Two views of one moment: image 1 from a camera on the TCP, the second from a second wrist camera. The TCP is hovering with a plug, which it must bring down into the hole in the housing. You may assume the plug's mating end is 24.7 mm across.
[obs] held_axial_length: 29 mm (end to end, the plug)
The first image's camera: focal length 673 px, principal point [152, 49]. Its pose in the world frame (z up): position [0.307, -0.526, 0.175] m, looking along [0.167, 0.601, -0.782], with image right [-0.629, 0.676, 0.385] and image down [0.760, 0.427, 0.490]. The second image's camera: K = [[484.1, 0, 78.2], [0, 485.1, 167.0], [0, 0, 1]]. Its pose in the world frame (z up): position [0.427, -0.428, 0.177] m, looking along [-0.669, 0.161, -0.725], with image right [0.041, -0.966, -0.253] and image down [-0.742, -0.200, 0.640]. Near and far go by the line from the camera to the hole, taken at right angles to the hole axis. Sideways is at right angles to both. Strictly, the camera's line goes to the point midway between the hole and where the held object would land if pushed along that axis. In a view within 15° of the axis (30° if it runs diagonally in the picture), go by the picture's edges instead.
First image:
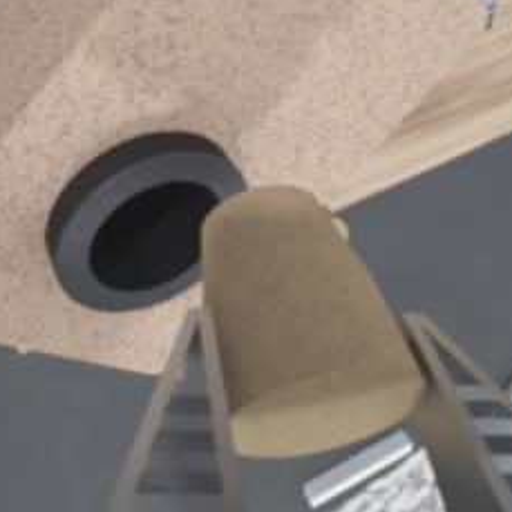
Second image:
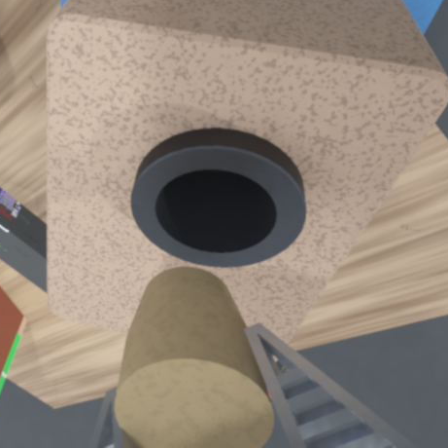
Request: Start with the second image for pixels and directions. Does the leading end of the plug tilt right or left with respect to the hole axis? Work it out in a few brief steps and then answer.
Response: Leading end at [186, 301]
20 mm back along its center line: [190, 375]
If it were straight, that would be at [177, 390]
The difference has a component of 11.6 px right
At about 5.54 px/mm, that's 11.6 / 5.54 = 2.1 mm
Its back end leans asin(2.1 / 20) = 6° that way, so its leading end points left
Answer: Left
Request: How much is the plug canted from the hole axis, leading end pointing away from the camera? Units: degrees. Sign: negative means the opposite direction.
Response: 15
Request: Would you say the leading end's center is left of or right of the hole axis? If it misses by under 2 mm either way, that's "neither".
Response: Left
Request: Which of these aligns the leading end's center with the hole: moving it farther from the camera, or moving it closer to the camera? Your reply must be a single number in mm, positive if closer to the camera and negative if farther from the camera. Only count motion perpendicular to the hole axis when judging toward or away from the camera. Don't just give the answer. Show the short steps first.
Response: The second image: leading end at [186, 301], hole at [213, 214]
The first image: leading end at [260, 223], hole at [157, 238]
Let g be the gap along the axis, d the offset away from the second image's camera, and s the offset to the right in the second image
s ≈ -4.0 mm
In the second image it looks 19.7 mm out along the axis: 0.71 g + 0.7 d + 0.02 s = 19.7
In the first image it looks 6.0 mm out along the axis: 0.79 g - 0.36 d - 0.5 s = 6.0
Solving: g = 12.3 mm, d = 15.8 mm
Answer: 15.8
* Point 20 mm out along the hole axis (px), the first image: [210, 333]
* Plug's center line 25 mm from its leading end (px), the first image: [314, 387]
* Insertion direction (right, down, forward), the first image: [-0.39, -0.49, 0.78]
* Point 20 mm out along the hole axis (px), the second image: [208, 290]
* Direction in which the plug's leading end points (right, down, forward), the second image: [0.17, -0.43, 0.89]
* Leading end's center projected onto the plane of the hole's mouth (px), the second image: [191, 258]
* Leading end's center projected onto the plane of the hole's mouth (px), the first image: [223, 173]
